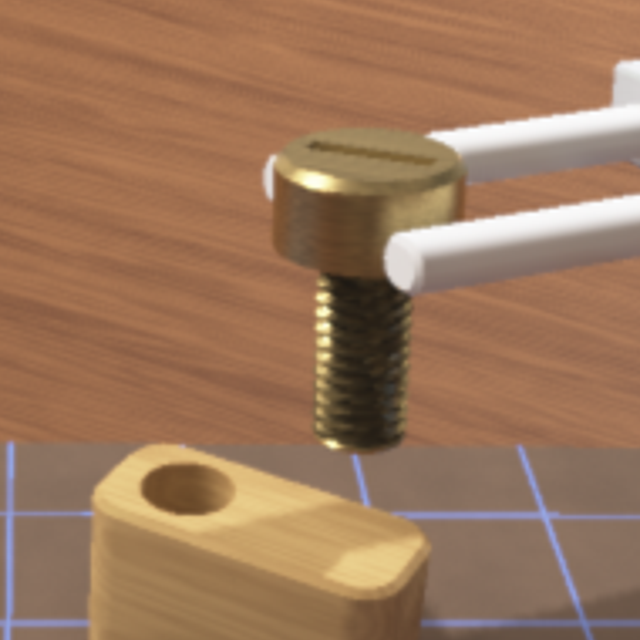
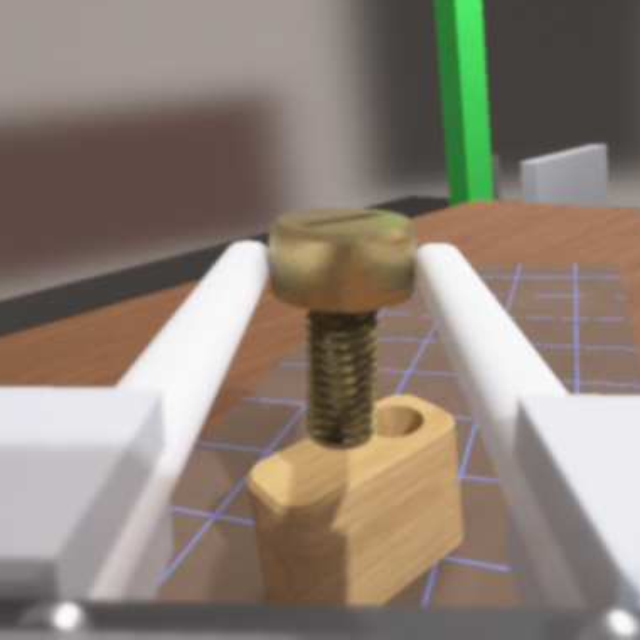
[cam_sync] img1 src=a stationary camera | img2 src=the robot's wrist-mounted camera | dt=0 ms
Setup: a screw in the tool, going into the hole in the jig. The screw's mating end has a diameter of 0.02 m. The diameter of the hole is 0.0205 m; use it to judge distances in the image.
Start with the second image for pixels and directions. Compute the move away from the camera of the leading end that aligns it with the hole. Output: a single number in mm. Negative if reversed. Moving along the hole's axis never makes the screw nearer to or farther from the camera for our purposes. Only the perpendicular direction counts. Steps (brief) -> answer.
The second image: leading end at (340, 431), hole at (393, 420)
The first image: leading end at (359, 435), hole at (187, 488)
Let g be the gap along the axis, d the offset away from the second image's camera, and s the offset to the right in the second image
s ≈ -16.5 mm
In the second image it looks -1.7 mm out along the axis: 0.87 g + 0.5 d + 0.02 s = -1.7
In the first image it looks 34.8 mm across the axis (right is positive): -0.89 d - 0.46 s = 34.8
Solving: g = 16.0 mm, d = -30.6 mm
So: 30.6
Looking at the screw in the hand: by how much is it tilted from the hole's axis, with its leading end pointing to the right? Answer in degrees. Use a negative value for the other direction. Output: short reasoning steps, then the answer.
Leading end at (340, 431)
50 mm back along its center line: (342, 259)
If it were straight, that would be at (319, 260)
The difference has a component of 23.4 px to the right
At about 3.8 px/mm, that's 23.4 / 3.8 = 6.2 mm
Its rear end leans asin(6.2 / 50) = 7° that way, so its leading end points to the left
So: -7
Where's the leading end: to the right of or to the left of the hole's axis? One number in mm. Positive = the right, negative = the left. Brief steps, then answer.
Leading end at (340, 431), hole at (393, 420)
Gap along the axis ≈ 16.2 mm
Pushed straight in, it lands at (347, 482)
Its miss has a component of 53.0 px to the left
Scale that way ≈ 3.2 px/mm
Offset = 53.0 / 3.2 = 16.6 mm
So: -16.6
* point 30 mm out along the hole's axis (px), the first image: (195, 366)
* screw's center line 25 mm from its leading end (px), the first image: (363, 323)
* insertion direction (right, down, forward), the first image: [-0.05, 0.85, 0.52]
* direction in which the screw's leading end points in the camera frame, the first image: [-0.01, 0.91, 0.42]
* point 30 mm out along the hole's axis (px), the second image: (385, 337)
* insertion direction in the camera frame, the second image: [0.12, 0.97, 0.21]
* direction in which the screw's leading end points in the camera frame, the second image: [-0.01, 0.98, 0.22]
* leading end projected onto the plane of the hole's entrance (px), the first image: (352, 500)
